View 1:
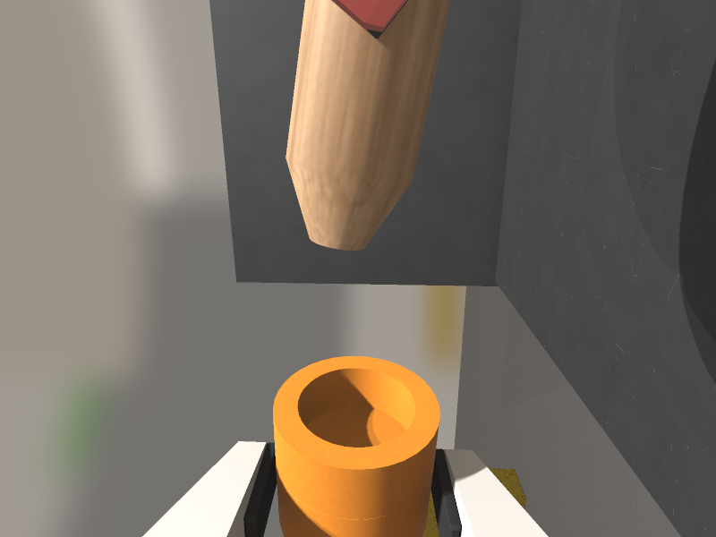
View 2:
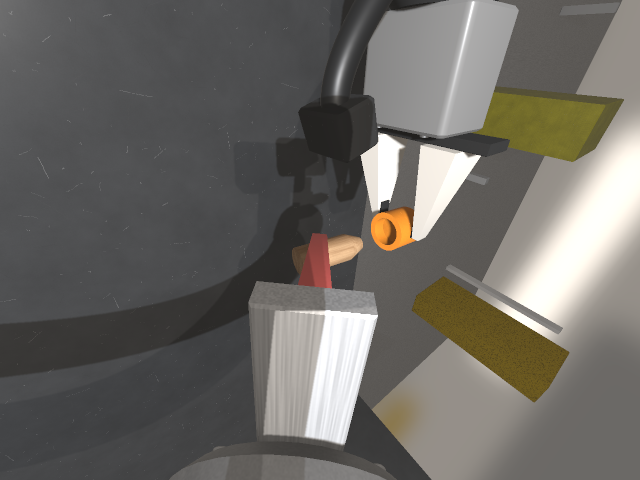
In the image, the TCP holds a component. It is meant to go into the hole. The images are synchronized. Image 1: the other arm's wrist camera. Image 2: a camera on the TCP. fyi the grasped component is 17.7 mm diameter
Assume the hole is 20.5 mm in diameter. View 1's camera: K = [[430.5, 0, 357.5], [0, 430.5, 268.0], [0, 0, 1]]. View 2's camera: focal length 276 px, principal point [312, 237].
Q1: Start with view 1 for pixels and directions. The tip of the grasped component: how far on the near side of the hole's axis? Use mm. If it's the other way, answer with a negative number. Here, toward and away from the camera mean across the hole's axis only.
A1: 1
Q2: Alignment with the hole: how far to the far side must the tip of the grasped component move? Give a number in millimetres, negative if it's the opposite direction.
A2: 1
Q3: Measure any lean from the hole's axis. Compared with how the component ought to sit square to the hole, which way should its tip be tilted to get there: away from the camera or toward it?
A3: Away from the camera
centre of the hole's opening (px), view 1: [356, 402]
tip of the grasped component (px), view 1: [337, 241]
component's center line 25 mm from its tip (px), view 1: [368, 55]
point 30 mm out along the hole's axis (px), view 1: [362, 239]
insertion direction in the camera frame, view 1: [-0.03, 0.93, 0.38]
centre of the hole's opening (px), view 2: [385, 231]
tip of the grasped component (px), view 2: [359, 242]
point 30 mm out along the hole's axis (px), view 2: [355, 241]
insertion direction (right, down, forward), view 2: [0.82, -0.24, 0.53]
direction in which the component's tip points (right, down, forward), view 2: [0.89, -0.24, 0.38]
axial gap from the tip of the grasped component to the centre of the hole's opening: 30 mm
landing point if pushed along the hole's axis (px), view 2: [389, 232]
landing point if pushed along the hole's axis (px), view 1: [335, 405]
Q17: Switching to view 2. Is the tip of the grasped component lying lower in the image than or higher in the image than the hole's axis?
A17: lower
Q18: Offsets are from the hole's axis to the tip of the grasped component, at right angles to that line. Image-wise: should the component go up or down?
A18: Up
